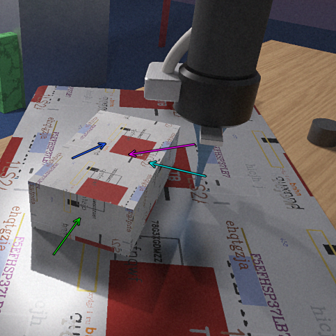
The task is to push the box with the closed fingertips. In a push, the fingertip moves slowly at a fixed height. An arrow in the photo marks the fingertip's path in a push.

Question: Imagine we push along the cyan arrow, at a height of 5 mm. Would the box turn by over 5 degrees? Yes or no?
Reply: Yes

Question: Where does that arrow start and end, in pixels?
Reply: From (205, 176) to (149, 163)
